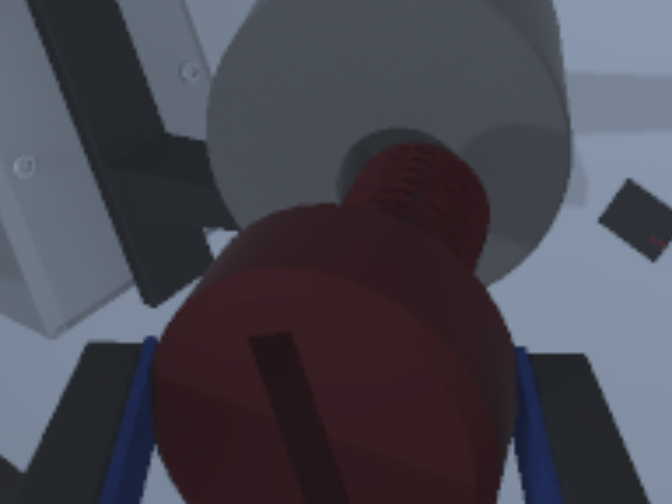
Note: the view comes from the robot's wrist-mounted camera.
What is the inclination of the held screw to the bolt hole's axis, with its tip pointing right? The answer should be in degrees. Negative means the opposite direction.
+8
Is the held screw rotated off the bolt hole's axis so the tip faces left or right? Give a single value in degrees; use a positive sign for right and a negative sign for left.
+8
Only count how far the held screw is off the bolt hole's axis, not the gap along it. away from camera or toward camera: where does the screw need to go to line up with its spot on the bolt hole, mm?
away from camera, 5.2 mm
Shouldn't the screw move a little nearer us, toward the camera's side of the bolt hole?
No
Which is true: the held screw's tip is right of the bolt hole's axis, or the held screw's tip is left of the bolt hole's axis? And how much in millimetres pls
Right, 2.6 mm
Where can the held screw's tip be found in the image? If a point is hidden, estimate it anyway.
[423, 203]
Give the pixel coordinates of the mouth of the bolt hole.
[402, 189]
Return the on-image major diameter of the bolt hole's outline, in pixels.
135 px
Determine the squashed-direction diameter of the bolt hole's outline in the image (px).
120 px
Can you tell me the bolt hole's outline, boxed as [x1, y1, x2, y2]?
[336, 128, 469, 250]
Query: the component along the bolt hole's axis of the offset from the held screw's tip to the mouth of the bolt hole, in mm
12.2 mm
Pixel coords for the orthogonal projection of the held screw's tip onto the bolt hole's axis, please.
[393, 239]
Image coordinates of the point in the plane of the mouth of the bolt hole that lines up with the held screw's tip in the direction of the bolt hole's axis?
[429, 156]
